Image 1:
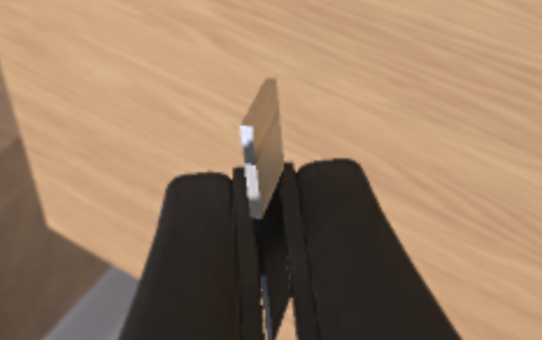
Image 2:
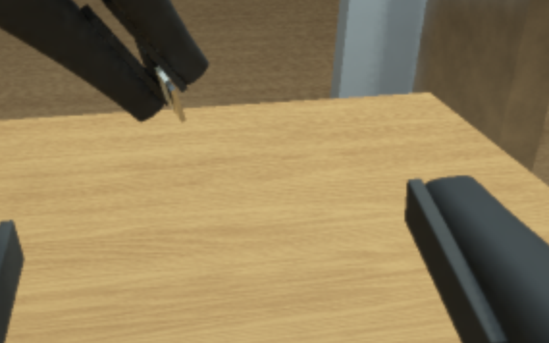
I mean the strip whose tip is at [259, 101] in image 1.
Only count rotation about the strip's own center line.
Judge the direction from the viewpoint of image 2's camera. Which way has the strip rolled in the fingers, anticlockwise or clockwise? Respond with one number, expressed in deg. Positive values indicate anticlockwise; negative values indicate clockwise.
-19.1
